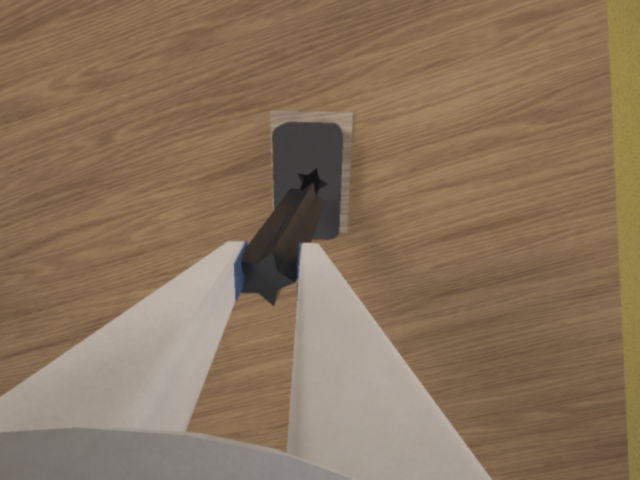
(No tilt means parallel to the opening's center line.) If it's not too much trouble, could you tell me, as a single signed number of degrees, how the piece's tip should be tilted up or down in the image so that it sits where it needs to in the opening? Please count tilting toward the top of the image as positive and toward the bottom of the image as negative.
-3°
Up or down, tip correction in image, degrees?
Down 3°
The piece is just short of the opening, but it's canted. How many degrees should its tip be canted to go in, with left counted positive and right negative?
+5°
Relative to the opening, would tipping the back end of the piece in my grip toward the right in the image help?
Yes
